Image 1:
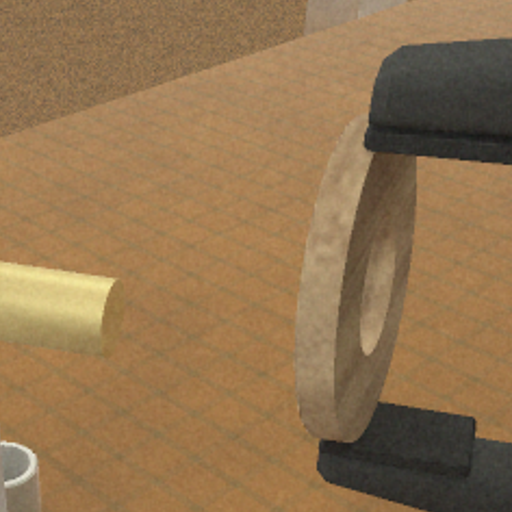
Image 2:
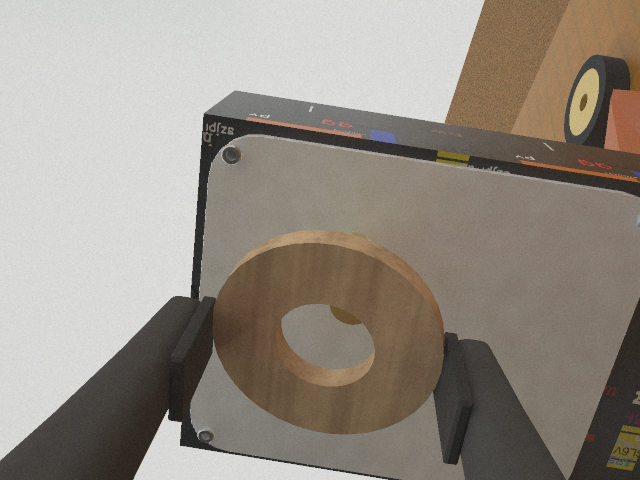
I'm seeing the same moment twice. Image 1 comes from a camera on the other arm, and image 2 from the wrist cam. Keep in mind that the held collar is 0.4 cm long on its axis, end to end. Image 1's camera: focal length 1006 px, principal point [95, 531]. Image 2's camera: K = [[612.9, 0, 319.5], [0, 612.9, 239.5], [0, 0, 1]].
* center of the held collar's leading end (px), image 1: [341, 282]
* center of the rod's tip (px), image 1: [113, 319]
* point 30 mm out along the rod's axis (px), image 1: [355, 357]
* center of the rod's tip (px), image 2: [352, 304]
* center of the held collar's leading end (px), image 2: [329, 330]
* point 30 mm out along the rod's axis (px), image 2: [349, 389]
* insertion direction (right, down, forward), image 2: [0.07, -0.37, 0.93]
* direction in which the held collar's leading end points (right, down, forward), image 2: [0.20, -0.46, 0.86]
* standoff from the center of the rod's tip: 26.4 mm
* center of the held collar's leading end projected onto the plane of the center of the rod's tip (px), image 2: [335, 265]
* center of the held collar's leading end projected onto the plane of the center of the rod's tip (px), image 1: [133, 253]
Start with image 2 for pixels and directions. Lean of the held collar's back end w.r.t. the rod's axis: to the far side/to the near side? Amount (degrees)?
far side, 7°
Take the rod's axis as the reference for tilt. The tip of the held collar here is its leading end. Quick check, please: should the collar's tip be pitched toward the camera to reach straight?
No
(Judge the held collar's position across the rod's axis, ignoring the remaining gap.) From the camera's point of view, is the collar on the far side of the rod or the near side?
The near side
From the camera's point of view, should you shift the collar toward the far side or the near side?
The far side
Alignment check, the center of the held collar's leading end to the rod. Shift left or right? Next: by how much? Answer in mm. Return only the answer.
right, 4.1 mm
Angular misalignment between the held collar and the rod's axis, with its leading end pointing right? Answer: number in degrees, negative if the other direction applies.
7
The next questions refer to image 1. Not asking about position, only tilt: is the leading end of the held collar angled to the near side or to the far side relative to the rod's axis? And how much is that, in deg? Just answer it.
far side, 10°
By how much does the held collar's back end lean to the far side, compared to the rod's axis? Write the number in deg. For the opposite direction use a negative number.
-10
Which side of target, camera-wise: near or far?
Far.
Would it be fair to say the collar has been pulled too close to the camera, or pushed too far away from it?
pushed
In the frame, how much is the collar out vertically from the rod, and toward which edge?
8.4 mm, toward the top edge
